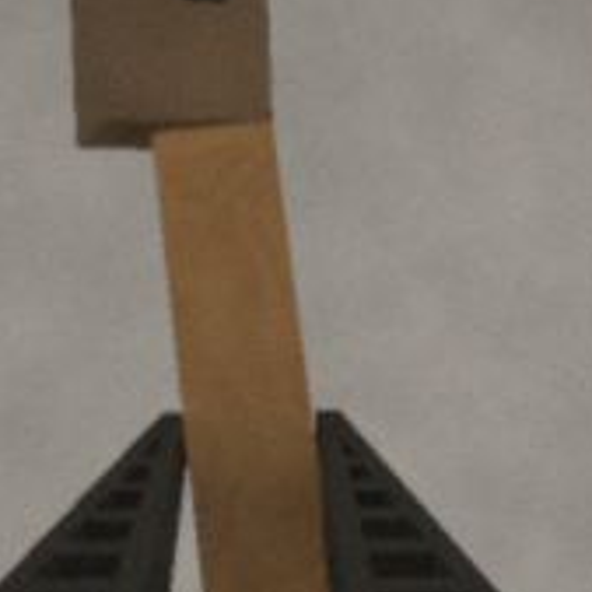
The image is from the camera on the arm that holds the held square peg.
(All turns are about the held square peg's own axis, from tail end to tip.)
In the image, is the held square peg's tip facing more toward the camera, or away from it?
Away
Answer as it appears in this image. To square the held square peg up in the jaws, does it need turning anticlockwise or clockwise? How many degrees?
0 degrees
